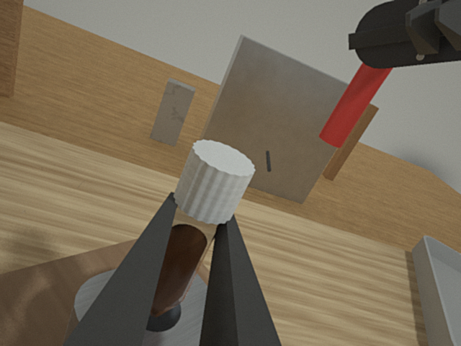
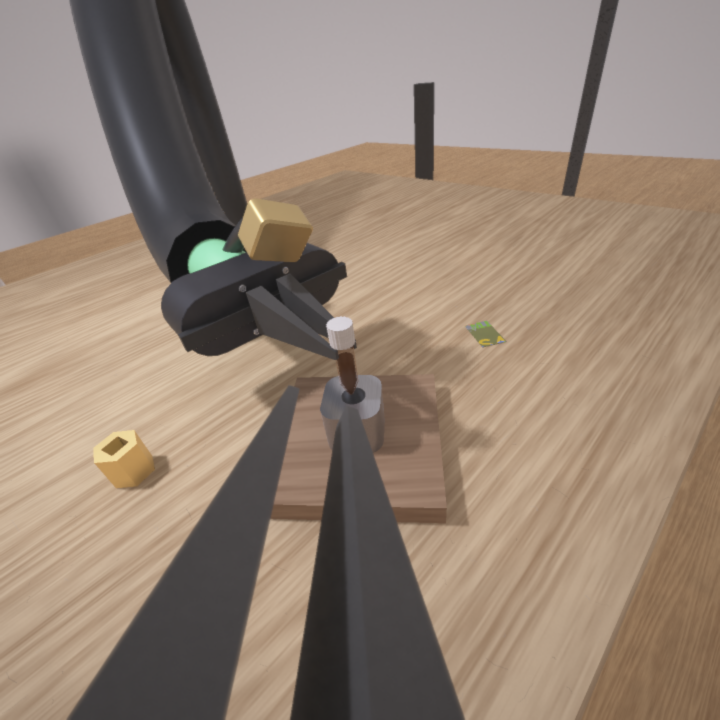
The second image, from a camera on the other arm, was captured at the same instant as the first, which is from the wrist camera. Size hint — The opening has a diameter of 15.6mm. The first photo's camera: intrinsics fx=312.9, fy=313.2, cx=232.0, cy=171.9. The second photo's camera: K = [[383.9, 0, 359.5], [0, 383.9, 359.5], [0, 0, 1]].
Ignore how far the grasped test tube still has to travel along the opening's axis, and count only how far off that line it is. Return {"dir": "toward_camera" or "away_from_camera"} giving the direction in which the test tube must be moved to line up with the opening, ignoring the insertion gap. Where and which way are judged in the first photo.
{"dir": "away_from_camera"}
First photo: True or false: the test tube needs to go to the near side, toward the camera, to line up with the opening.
False
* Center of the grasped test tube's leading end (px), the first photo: [154, 312]
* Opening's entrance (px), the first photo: [155, 307]
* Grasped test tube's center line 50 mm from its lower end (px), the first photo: [219, 168]
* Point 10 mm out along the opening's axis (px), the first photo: [166, 284]
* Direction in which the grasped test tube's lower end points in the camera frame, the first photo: [-0.39, 0.82, 0.42]
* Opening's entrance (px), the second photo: [353, 395]
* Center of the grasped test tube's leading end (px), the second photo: [351, 393]
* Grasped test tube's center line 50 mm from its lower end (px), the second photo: [340, 328]
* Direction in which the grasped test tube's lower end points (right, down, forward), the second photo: [0.11, 0.78, 0.61]
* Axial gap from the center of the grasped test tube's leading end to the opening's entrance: 0.4 mm
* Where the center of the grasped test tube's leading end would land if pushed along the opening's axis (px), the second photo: [351, 394]
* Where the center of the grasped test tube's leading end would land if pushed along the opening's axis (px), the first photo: [154, 313]
